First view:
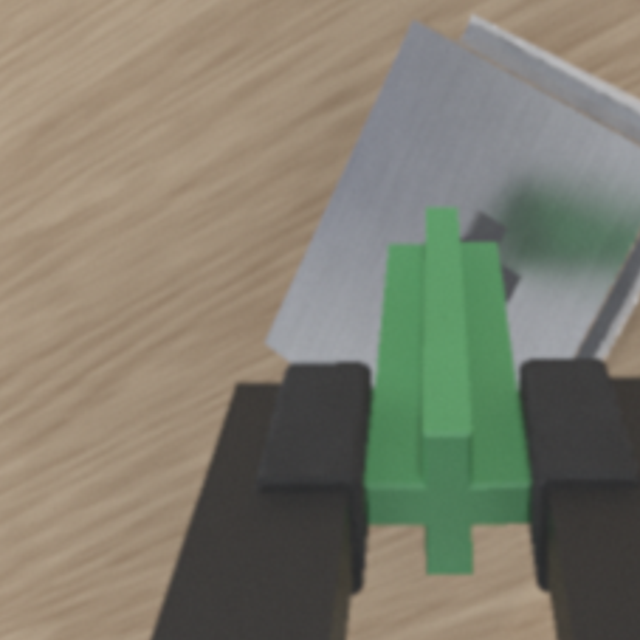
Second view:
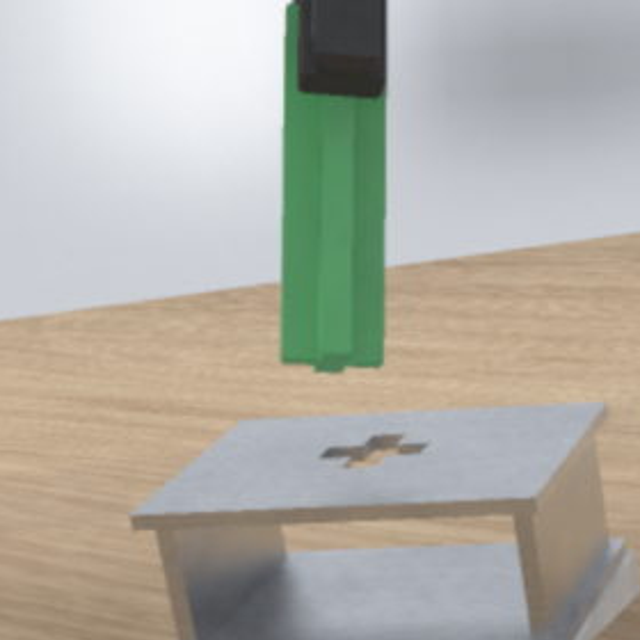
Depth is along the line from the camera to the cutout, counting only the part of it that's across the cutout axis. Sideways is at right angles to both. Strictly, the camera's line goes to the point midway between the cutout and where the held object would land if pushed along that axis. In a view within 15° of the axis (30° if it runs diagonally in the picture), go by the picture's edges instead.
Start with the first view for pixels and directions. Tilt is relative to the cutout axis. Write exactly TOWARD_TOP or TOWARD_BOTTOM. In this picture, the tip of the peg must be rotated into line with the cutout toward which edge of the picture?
TOWARD_BOTTOM

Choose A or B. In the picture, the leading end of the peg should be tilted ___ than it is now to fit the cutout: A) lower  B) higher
A

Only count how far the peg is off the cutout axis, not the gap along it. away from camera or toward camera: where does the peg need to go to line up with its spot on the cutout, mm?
away from camera, 3.4 mm

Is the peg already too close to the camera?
Yes

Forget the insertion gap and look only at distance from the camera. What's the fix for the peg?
Move it away from the camera.

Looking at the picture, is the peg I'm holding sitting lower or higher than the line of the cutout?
higher

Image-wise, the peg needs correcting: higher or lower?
Lower

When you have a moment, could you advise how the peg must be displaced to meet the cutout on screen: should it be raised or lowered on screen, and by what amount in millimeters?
Lowered, 2.7 mm

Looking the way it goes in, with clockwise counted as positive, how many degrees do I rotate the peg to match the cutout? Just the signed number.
+25

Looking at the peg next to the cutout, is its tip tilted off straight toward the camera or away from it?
Its tip is tilted off away from the camera.
